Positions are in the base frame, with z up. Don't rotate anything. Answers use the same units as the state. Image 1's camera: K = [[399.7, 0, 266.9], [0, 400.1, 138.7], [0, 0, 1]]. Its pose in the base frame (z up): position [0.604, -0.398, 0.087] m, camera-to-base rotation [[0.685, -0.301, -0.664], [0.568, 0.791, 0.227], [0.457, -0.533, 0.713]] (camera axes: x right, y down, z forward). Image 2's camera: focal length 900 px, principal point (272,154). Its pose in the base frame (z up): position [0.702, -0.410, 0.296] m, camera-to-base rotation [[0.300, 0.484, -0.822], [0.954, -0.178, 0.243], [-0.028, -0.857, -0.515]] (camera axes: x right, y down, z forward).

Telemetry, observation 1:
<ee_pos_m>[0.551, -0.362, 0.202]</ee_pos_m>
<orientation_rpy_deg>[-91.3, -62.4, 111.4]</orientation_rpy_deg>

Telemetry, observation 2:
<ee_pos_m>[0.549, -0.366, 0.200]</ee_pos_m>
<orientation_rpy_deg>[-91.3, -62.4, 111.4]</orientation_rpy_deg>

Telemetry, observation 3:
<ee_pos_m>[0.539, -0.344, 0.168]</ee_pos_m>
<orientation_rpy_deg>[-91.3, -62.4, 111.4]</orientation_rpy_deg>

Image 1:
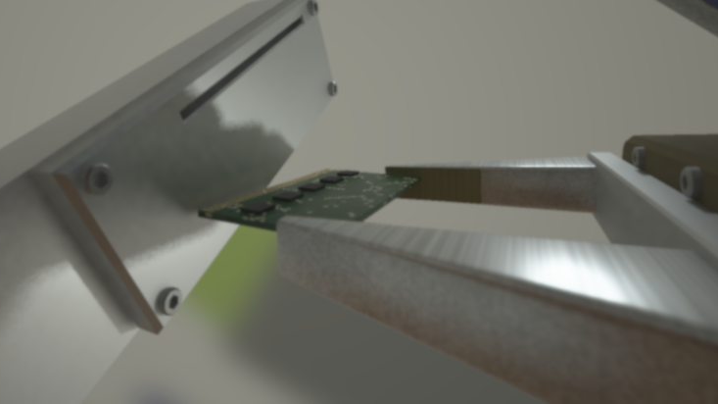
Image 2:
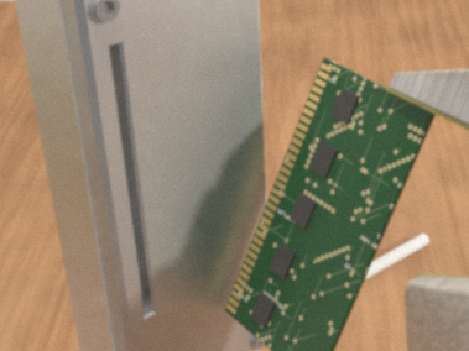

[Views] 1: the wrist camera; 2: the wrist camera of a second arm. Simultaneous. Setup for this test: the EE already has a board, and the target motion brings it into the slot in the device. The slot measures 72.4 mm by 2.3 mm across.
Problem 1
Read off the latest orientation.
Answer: [-91.3, -62.4, 111.4]
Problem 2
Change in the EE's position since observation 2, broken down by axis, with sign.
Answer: [-0.010, 0.022, -0.032]
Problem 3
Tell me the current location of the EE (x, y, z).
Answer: [0.539, -0.344, 0.168]
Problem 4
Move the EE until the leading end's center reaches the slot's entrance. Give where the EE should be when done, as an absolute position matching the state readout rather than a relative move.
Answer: [0.551, -0.380, 0.182]
